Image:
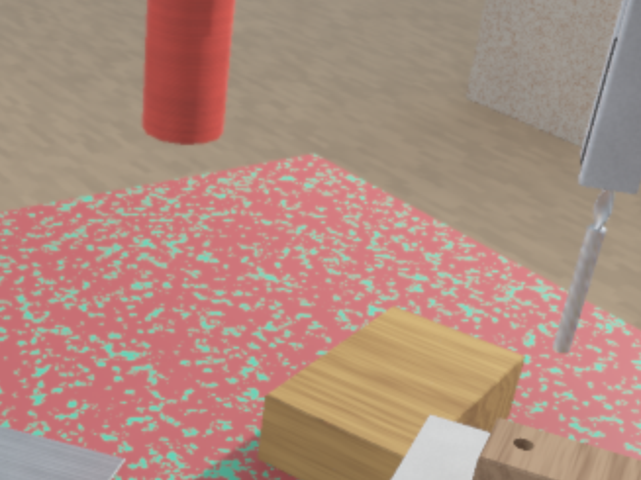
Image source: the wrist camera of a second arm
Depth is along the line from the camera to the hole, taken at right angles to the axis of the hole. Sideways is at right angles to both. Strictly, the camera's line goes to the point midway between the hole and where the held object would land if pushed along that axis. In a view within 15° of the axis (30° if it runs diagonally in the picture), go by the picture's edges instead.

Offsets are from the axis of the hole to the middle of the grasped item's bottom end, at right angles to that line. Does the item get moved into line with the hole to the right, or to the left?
left
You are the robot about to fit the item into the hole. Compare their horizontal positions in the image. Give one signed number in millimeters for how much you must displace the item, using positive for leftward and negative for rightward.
+2.0 mm
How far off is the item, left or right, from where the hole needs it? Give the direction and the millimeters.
2.0 mm right
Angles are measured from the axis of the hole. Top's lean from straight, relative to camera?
3° away from the camera.
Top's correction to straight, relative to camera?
3° toward the camera.
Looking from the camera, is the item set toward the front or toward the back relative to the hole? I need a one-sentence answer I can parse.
It is set toward the back.
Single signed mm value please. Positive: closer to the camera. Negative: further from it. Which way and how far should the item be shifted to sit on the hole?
3.0
